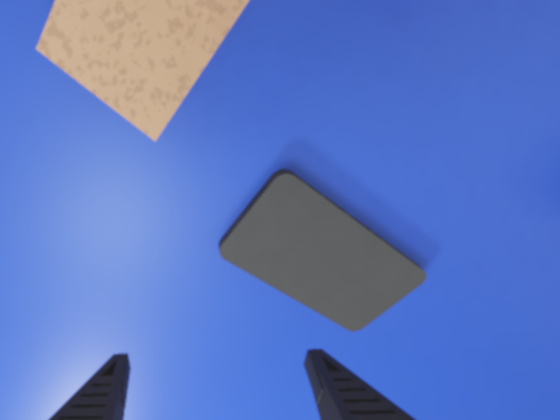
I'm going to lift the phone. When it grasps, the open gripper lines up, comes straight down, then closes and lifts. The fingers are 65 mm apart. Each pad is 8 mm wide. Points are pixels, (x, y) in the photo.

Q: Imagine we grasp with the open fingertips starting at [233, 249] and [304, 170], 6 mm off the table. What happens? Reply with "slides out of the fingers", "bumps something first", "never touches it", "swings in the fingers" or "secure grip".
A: bumps something first
